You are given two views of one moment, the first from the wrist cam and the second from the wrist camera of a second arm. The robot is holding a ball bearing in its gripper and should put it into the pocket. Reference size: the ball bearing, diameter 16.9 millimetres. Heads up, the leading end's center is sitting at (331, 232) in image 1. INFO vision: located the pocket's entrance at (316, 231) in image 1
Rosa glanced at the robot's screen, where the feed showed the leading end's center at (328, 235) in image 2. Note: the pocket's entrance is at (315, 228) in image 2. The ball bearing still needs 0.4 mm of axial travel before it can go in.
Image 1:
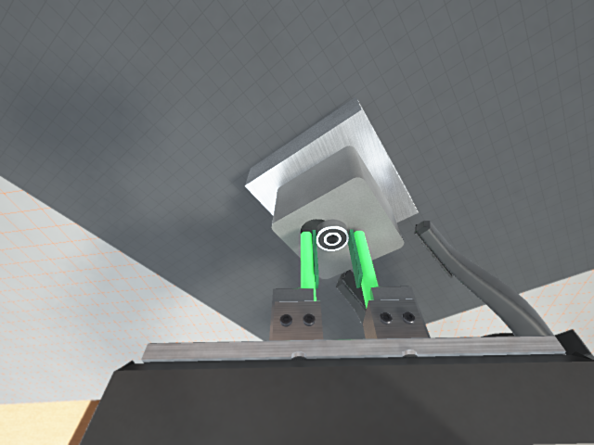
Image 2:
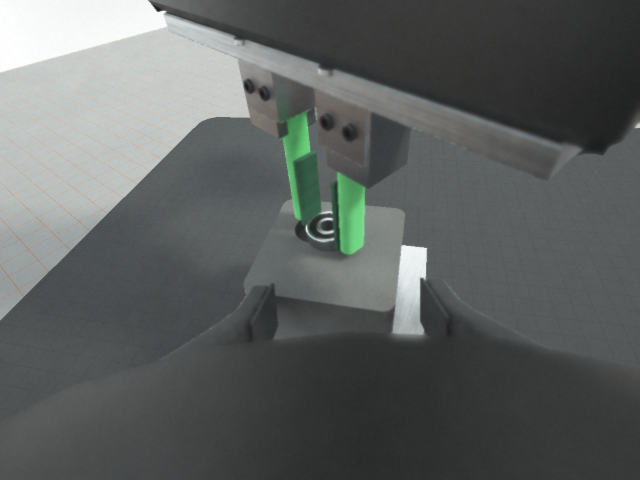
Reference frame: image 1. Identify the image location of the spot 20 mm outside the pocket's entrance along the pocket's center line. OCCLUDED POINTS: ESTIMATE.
(317, 260)

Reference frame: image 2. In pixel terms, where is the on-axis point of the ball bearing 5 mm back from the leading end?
(328, 226)

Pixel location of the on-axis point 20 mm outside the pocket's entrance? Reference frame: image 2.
(311, 187)

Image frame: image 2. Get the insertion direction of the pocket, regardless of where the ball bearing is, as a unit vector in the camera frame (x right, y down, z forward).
[0.06, 0.73, 0.68]

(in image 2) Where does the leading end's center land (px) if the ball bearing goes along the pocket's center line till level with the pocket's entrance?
(328, 236)

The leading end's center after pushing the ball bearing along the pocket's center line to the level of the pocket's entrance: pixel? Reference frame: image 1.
(331, 231)

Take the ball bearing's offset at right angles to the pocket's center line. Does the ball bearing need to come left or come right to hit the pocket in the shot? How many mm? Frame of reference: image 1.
Left, 7 mm

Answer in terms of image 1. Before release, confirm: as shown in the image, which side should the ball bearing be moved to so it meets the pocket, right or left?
Left
